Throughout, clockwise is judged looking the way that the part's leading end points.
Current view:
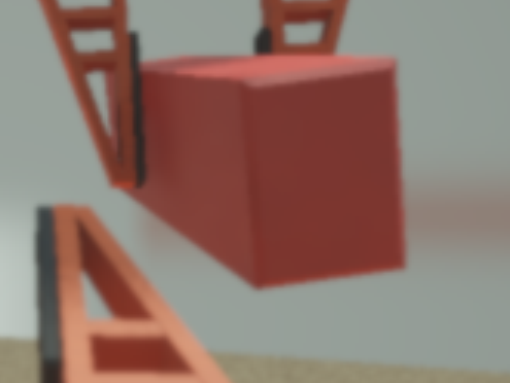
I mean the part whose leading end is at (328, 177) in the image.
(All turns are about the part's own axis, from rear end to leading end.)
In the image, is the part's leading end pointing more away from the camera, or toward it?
Toward

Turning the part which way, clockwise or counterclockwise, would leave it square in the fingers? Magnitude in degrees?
Counterclockwise, 5.7 deg

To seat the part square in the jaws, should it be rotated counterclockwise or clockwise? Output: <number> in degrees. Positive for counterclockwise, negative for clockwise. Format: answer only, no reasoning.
5.7
